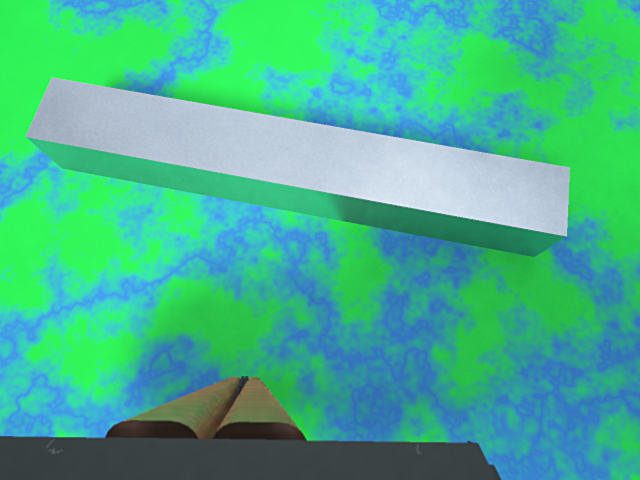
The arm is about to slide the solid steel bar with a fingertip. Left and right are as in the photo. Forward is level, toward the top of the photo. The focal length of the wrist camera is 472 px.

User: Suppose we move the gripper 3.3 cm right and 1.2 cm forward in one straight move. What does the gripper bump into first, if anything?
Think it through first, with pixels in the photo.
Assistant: Path of the gripper's tip: (245, 385) to (353, 344)
Height above the table: 0.7 cm to 0.7 cm
Nothing is in the way.
Answer: Nothing

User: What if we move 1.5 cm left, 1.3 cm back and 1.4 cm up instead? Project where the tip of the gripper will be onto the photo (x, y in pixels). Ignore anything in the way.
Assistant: (177, 435)

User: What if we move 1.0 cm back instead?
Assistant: (243, 420)

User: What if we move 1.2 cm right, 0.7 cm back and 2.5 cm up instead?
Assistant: (277, 413)

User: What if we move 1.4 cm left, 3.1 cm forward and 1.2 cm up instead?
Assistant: (196, 276)
